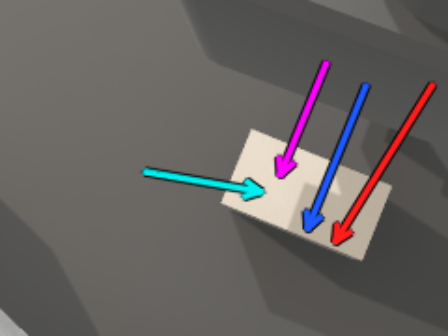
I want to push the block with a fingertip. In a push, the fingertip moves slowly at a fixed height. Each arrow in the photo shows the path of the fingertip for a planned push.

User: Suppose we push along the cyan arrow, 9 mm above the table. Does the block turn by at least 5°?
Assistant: No
